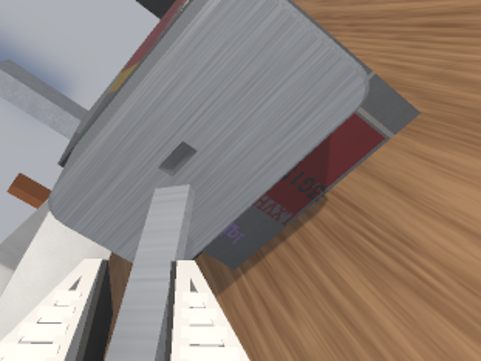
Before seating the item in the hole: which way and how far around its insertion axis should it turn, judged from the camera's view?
counterclockwise 31°
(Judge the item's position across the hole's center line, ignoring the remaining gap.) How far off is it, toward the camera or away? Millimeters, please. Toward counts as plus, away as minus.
-4.5 mm
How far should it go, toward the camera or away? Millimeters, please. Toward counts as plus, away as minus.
+4.5 mm
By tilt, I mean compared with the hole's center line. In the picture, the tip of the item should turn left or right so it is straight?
left
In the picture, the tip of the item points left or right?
right
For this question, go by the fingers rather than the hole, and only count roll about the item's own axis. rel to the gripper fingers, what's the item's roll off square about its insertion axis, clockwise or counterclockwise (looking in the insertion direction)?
counterclockwise
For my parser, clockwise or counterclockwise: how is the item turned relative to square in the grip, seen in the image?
counterclockwise
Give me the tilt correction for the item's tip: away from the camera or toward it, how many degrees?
Away from the camera, 12°
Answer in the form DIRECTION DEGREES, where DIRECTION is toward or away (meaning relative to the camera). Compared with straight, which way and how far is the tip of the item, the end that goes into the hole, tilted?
toward 12
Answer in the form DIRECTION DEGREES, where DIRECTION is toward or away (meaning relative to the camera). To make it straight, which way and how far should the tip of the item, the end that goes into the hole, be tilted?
away 12
